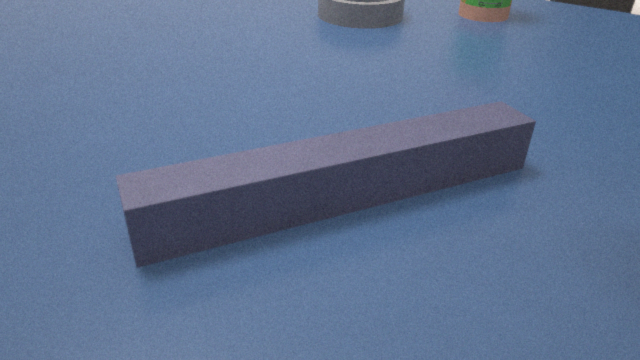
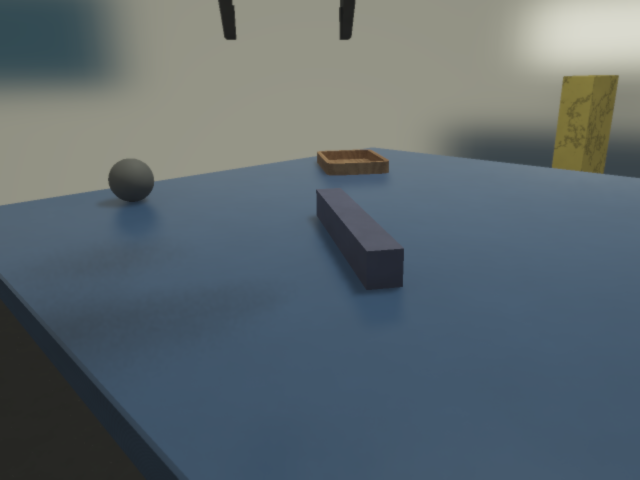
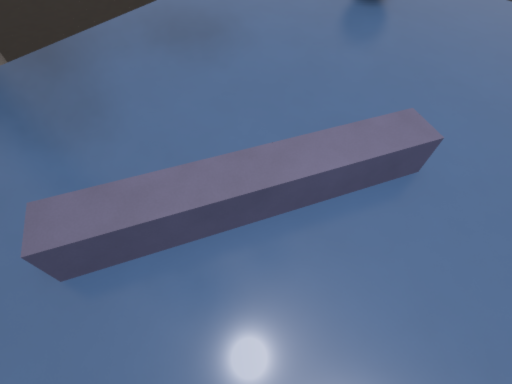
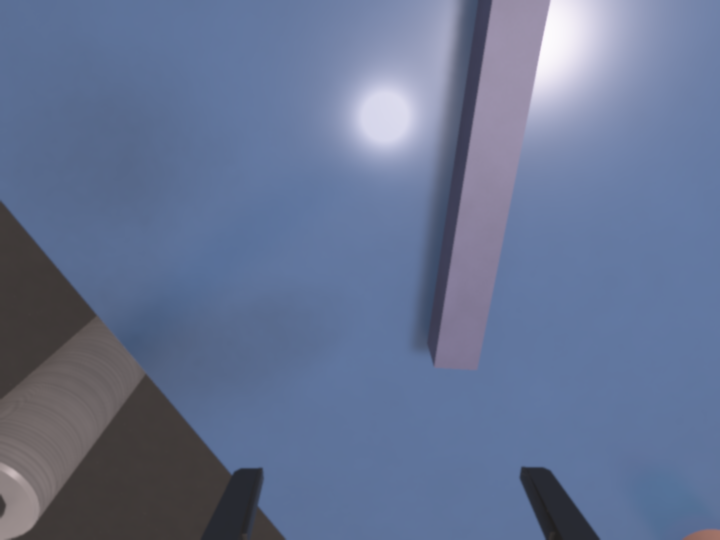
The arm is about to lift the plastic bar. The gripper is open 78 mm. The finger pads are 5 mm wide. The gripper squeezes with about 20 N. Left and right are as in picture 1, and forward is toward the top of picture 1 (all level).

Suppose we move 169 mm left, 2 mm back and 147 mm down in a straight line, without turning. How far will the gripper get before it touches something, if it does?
All the way
